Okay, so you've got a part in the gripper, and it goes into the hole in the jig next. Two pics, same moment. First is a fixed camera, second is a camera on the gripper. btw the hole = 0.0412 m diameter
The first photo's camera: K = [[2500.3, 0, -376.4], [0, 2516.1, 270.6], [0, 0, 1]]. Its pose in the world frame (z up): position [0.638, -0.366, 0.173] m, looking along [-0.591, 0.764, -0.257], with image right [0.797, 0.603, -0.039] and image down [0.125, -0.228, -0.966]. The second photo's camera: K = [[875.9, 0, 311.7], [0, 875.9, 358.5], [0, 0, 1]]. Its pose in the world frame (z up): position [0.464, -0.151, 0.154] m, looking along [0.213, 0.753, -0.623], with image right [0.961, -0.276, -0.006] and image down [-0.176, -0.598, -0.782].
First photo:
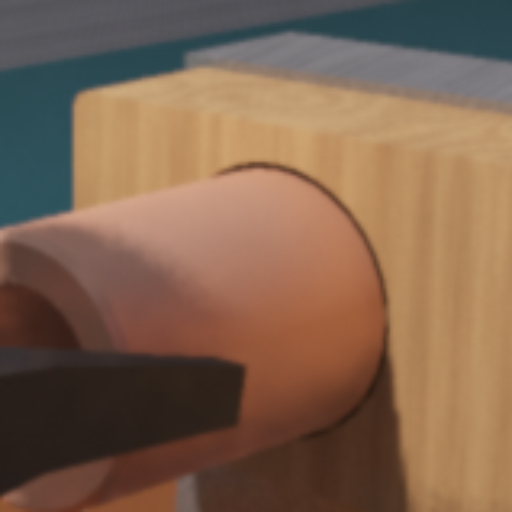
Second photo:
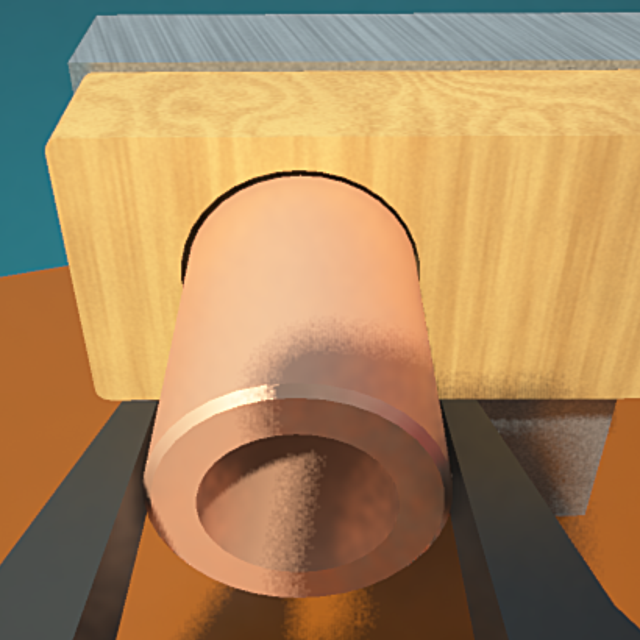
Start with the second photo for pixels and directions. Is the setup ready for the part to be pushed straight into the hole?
Yes. It's lined up and straight, so push it straight in.
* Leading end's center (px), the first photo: (272, 301)
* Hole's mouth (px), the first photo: (272, 301)
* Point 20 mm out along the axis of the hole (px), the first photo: (180, 328)
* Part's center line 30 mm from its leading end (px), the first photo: (132, 343)
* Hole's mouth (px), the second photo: (300, 279)
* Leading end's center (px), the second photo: (302, 279)
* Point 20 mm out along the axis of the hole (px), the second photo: (298, 350)
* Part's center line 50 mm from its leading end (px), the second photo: (298, 496)
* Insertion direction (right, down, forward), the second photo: [0.00, -0.62, 0.78]
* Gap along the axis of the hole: 0.2 mm
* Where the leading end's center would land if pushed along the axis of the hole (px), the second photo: (302, 279)
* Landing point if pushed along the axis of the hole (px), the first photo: (273, 301)
